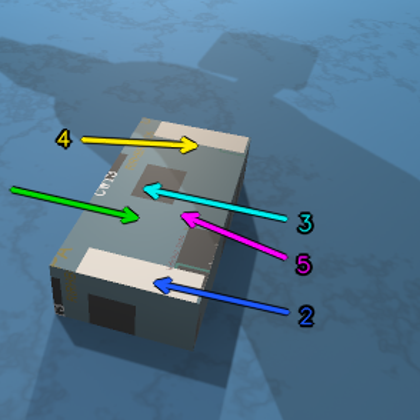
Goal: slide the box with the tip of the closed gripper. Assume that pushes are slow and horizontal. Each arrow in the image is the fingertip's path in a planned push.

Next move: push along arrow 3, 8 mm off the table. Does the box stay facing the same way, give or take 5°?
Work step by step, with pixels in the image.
The push goes from [285, 218] to [146, 188].
In the image, it goes mostly left.
The center of mass is at [163, 216]. Projected to the push's height, it's at [163, 221].
The push's line passes above the center of mass.
Pushing left, above the center of mass, turns it counterclockwise.
Answer: No.
